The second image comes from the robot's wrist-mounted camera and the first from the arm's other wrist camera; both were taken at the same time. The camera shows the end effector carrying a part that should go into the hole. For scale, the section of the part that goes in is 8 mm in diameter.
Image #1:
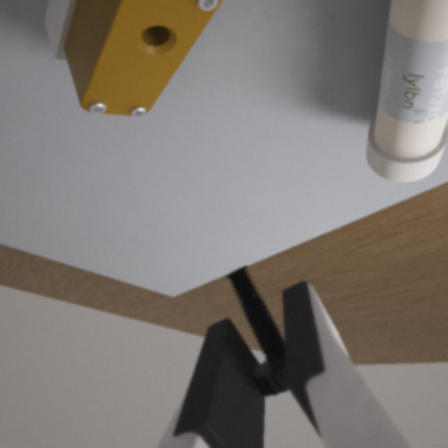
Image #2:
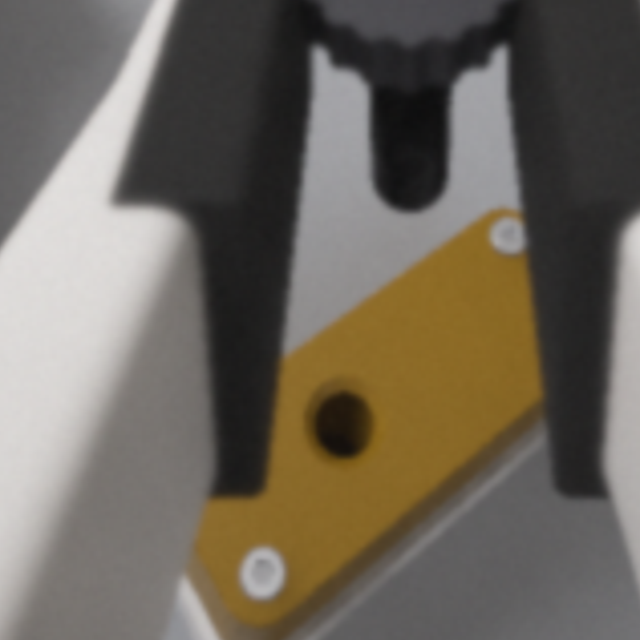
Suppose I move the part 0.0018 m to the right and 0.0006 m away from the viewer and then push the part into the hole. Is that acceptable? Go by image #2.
No. Swing the part's back end 9° to the right, pivoting on its tip. Then make that move, and guide it straight in.
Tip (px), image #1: (235, 270)
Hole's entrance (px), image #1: (157, 40)
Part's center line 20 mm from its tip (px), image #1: (265, 330)
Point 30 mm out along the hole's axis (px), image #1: (185, 131)
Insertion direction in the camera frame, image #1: [-0.30, -0.95, 0.05]
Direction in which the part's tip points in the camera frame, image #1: [-0.45, -0.89, 0.01]
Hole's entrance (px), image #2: (345, 421)
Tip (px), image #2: (410, 178)
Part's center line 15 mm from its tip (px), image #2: (410, 92)
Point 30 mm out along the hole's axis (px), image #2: (372, 344)
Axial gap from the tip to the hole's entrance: 0.0753 m
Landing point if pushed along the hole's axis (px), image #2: (332, 421)
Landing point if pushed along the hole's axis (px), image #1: (162, 38)
